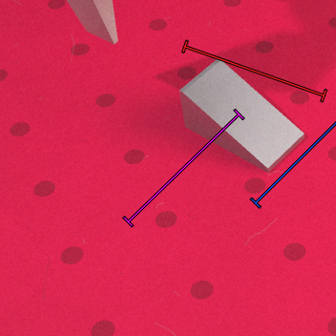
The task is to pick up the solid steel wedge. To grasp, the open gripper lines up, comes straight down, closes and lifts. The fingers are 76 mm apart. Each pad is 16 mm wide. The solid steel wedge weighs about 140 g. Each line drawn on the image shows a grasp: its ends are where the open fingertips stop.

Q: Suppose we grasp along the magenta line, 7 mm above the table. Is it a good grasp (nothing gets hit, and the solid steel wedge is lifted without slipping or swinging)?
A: No
